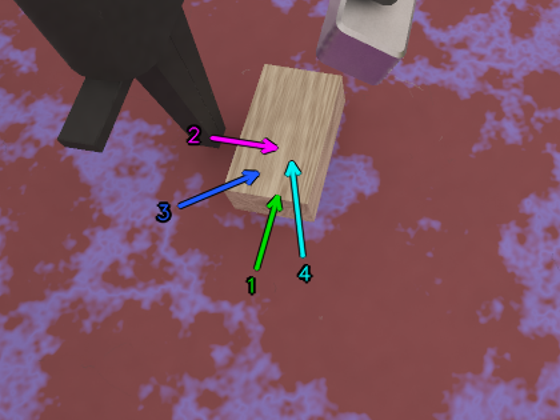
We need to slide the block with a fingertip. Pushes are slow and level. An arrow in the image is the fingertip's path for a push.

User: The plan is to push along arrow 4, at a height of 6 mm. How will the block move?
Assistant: It slides along with almost no turn.
